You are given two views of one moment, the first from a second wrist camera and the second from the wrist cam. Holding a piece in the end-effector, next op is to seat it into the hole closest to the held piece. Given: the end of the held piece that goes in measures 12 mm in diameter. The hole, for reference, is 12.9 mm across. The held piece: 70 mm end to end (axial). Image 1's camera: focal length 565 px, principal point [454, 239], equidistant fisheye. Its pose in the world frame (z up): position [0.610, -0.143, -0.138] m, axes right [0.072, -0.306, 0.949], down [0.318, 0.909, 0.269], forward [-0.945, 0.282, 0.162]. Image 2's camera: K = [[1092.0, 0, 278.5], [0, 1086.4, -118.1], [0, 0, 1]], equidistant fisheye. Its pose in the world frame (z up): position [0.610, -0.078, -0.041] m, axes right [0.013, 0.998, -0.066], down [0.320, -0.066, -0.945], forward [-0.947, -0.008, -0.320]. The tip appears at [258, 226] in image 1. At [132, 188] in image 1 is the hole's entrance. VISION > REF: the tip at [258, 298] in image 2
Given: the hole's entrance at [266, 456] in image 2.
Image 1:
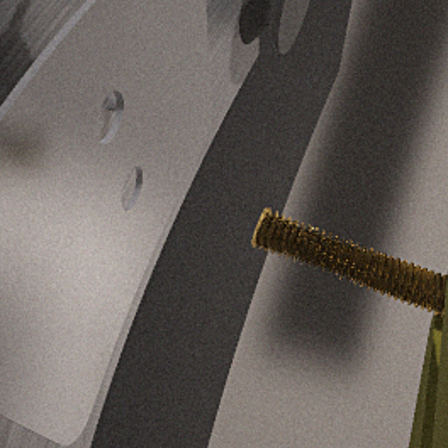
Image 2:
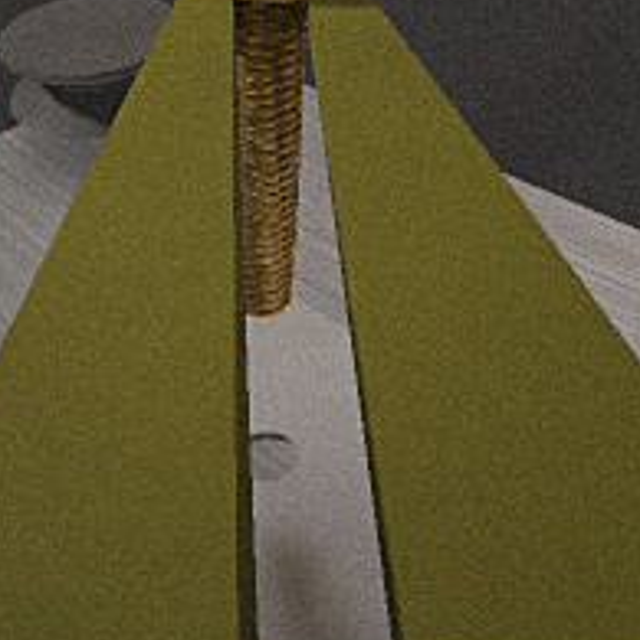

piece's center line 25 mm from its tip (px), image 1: [343, 258]
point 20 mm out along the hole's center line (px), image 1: [195, 207]
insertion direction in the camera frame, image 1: [-0.95, -0.27, -0.16]
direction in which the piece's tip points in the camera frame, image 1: [-0.91, -0.35, -0.21]
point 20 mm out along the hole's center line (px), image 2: [258, 385]
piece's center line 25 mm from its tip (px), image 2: [262, 179]
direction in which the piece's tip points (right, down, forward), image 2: [-0.03, 0.95, 0.30]
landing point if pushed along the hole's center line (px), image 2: [274, 443]
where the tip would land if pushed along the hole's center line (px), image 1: [136, 190]
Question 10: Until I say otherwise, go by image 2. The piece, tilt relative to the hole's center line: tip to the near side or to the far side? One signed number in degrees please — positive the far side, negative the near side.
-1
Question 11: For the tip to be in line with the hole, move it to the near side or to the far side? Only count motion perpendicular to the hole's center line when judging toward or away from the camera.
near side
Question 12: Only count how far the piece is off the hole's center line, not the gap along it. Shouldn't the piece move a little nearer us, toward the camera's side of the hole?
Yes
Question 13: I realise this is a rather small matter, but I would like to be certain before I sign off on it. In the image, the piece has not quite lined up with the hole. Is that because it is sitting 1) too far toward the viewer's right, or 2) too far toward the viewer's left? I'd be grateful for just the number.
1
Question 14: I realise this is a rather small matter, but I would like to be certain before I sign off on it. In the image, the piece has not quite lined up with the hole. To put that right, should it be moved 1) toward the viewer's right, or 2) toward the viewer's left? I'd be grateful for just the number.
2
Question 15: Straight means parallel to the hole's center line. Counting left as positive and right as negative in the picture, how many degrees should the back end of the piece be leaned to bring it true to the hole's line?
6°
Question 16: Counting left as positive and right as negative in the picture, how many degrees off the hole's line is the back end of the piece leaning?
-6°
